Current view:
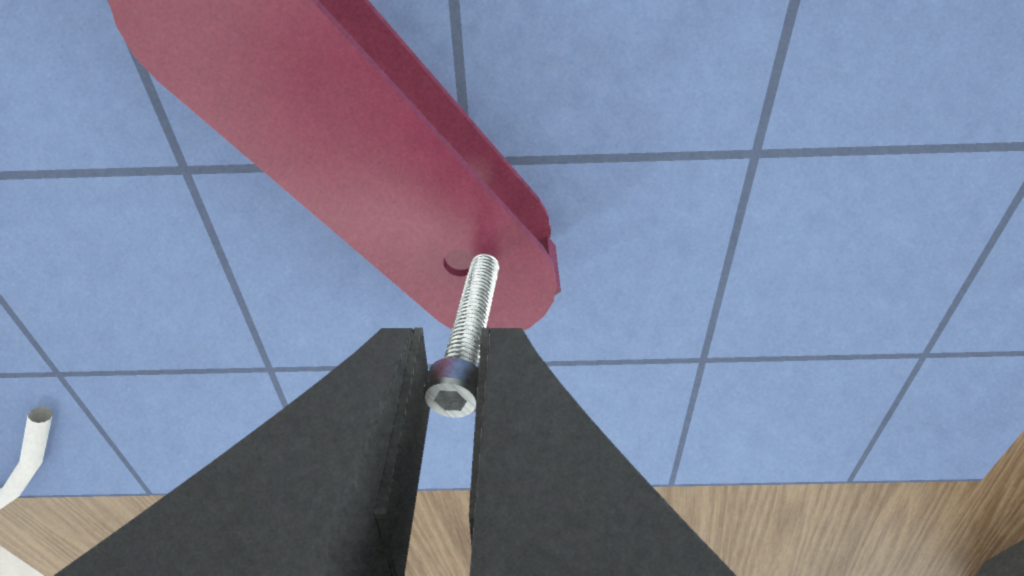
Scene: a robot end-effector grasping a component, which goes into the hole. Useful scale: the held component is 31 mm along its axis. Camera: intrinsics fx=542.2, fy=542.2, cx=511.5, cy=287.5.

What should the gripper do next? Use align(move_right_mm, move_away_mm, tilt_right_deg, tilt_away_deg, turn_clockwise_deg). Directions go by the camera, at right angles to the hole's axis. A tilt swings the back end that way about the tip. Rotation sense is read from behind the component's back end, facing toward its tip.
align(-4.6, 1.8, 6, -2, 0)
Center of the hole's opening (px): (459, 263)
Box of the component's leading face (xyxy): [471, 253, 499, 275]
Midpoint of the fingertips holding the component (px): (455, 363)
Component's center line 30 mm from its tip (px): (451, 397)
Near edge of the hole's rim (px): (460, 249)
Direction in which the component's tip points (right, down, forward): [0.11, -0.61, 0.78]
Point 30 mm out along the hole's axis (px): (442, 389)
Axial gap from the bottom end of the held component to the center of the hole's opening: 2 mm
